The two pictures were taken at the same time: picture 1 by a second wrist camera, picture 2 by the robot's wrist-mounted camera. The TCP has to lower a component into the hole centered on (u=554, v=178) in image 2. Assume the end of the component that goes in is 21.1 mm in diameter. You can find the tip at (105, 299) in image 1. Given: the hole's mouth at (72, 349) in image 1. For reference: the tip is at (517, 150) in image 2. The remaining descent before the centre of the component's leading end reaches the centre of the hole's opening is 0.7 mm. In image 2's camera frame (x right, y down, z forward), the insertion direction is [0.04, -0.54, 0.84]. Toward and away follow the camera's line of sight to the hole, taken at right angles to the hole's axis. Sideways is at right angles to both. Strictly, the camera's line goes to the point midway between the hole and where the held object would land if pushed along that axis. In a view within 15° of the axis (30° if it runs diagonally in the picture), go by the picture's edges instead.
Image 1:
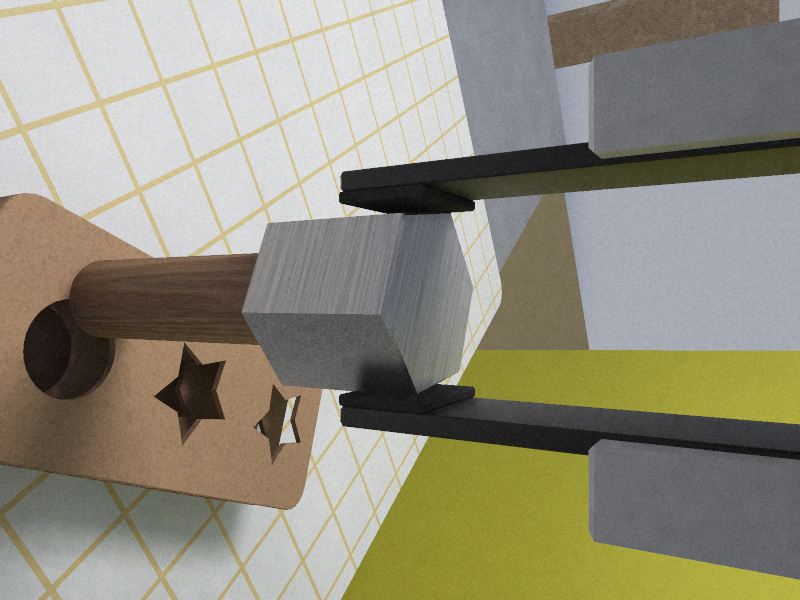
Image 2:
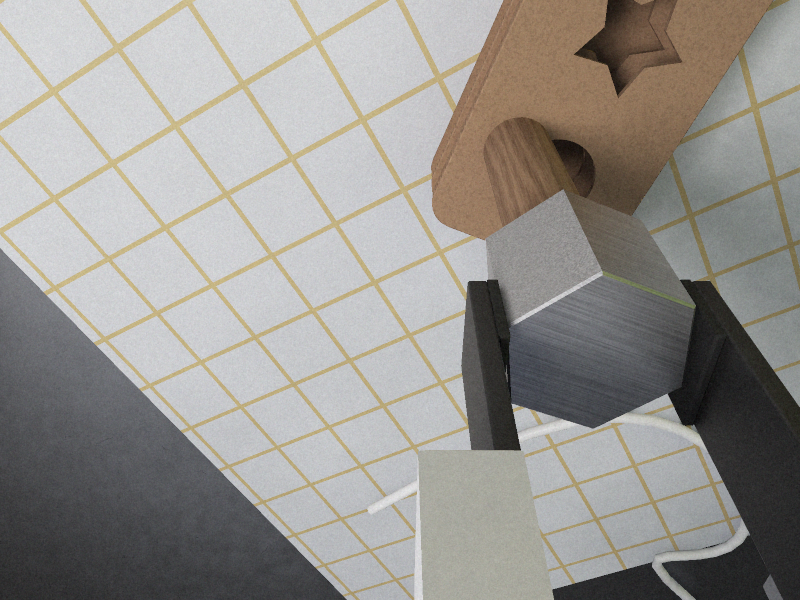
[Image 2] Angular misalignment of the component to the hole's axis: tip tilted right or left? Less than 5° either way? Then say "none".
none

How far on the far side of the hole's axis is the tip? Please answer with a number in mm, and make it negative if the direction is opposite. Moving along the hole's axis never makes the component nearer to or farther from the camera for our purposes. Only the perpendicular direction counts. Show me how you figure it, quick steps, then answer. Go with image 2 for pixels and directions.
Image 2: tip at (517, 150), hole at (554, 178)
Image 1: tip at (105, 299), hole at (72, 349)
Let g be the gap along the axis, d the offset away from image 2's camera, and s the offset to the right in image 2
s ≈ -7.4 mm
In image 2 it looks -13.0 mm out along the axis: 0.42 g + 0.91 d + 0.04 s = -13.0
In image 1 it looks 7.6 mm out along the axis: 0.58 g - 0.7 d + 0.41 s = 7.6
Solving: g = 1.0 mm, d = -14.4 mm
Answer: -14.4

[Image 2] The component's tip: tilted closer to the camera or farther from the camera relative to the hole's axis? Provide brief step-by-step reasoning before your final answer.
Tip at (517, 150)
50 mm back along its center line: (547, 228)
If it were straight, that would be at (541, 220)
The difference has a component of 9.3 px farther from the camera
At about 3.53 px/mm, that's 9.3 / 3.53 = 2.6 mm
Its rear end leans asin(2.6 / 50) = 3° that way, so its tip points closer to the camera
Answer: Closer
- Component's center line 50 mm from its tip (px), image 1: (243, 299)
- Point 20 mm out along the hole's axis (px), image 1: (125, 349)
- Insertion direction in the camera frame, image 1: [-0.89, 0.04, 0.46]
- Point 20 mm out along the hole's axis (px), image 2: (565, 205)
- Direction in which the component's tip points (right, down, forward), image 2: [0.00, -0.58, 0.82]
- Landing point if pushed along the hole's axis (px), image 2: (516, 149)
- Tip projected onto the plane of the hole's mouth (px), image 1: (103, 299)

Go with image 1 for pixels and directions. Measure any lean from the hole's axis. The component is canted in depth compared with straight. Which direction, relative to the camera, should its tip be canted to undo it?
Toward the camera
